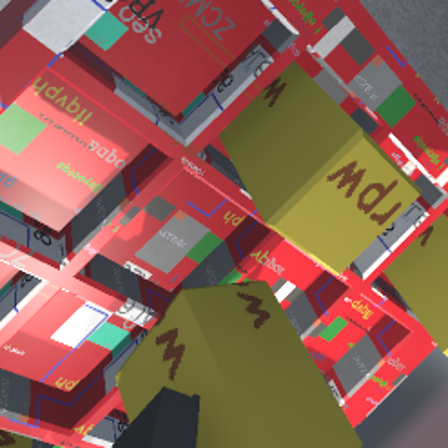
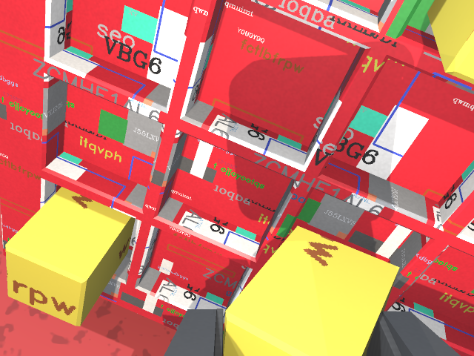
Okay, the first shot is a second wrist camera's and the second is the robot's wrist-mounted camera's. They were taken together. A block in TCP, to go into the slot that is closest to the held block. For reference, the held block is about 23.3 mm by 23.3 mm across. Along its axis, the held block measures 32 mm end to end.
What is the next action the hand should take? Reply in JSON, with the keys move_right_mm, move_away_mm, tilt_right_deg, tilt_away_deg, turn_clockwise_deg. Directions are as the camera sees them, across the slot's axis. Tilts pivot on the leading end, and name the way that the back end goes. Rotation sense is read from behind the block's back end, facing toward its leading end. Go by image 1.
{"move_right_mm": 1.8, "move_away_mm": -3.9, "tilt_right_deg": -8, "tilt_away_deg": -16, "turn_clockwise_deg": 16}
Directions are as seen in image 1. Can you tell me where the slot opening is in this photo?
[182, 253]
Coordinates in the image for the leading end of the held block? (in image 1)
[193, 321]
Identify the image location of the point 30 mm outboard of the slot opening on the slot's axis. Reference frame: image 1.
[223, 386]
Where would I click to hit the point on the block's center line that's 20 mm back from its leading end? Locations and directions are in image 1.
[242, 431]
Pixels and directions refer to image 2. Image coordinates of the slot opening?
[343, 254]
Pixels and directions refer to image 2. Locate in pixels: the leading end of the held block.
[337, 282]
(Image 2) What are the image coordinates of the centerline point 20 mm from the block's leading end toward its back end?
[302, 341]
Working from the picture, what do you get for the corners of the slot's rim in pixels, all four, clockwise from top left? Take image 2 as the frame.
[313, 190], [430, 240], [369, 309], [269, 266]
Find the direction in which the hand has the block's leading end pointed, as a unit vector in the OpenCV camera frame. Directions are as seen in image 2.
[0.52, -0.41, 0.75]
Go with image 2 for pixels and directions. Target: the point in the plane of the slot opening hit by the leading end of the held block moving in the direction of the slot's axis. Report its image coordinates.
[341, 242]
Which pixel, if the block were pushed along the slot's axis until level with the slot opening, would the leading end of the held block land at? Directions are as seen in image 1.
[177, 268]
